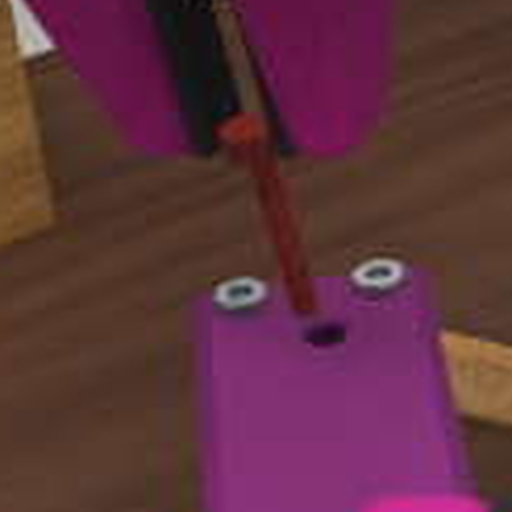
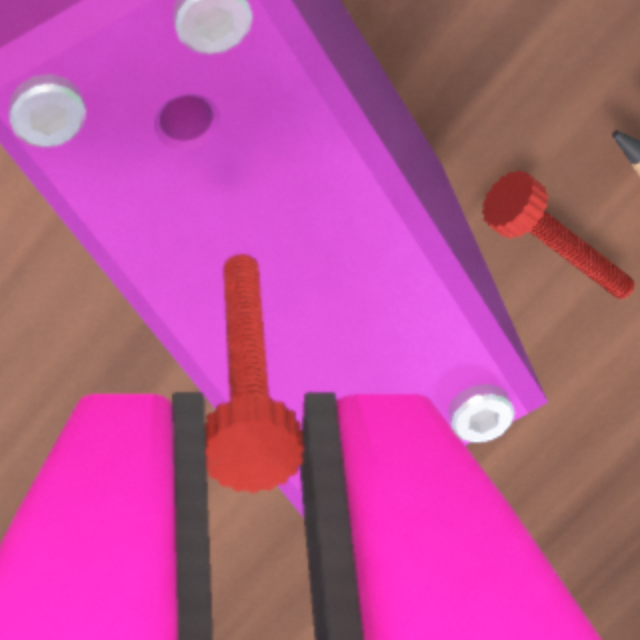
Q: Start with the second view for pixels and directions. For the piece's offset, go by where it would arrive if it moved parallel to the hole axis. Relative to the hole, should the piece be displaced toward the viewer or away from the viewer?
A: Toward the viewer
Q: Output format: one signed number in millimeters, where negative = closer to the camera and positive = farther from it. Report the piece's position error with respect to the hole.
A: 9.0
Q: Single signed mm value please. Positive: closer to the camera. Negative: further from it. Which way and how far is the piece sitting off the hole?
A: -9.0
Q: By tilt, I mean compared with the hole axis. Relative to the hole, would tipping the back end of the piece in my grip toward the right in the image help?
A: Yes
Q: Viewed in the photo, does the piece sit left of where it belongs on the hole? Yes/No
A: No
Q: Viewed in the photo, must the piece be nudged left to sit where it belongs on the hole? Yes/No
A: Yes
